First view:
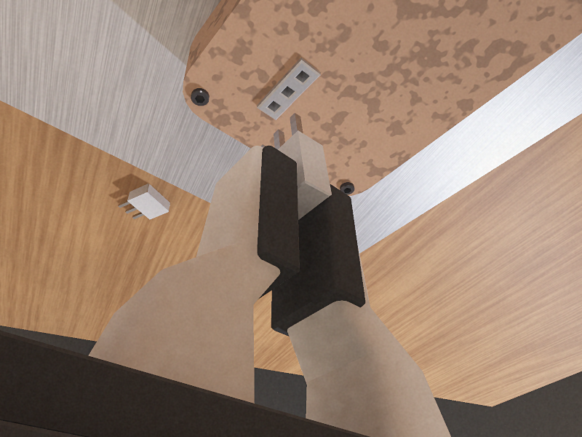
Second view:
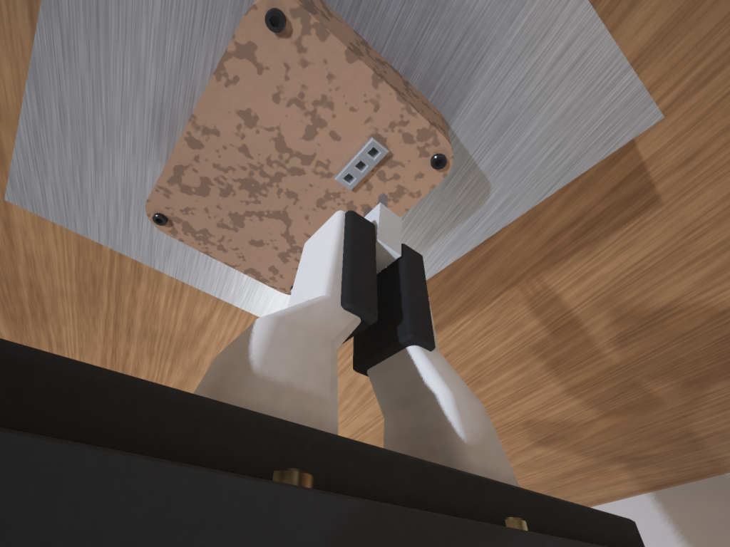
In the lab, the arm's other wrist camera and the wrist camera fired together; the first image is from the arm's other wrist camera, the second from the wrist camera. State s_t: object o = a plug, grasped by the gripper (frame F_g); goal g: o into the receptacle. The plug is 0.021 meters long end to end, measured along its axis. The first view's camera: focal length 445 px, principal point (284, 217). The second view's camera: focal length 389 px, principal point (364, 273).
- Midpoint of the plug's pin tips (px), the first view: (278, 133)
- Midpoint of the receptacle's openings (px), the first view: (287, 92)
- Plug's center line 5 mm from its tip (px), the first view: (280, 150)
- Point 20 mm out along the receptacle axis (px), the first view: (291, 150)
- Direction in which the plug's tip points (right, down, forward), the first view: [-0.07, -0.78, 0.62]
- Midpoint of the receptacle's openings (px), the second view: (360, 166)
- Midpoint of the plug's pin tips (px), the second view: (368, 209)
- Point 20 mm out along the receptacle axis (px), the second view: (357, 213)
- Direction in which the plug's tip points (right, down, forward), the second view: [0.07, -0.70, 0.71]
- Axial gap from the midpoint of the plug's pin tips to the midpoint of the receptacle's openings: 16.4 mm
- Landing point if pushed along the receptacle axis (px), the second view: (370, 172)
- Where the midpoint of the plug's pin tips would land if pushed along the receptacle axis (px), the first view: (277, 86)
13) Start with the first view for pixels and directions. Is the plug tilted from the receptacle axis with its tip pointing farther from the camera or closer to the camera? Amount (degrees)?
Closer, 2.3 deg
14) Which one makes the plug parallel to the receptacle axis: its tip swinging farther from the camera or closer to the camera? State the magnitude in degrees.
Farther, 2.3 deg
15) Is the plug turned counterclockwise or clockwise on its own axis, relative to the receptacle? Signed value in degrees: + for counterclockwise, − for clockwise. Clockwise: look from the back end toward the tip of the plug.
0.0
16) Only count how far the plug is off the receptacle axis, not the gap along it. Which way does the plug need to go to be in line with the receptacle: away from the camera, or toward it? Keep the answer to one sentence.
It needs to go away from the camera.
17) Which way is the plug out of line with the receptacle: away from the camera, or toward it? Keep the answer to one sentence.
It is out of line toward the camera.
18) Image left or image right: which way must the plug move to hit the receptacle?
Image right
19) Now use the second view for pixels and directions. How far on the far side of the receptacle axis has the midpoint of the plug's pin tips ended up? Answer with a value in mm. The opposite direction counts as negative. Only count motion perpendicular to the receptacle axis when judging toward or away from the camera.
+1.5
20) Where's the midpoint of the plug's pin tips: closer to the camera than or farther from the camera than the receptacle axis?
Farther
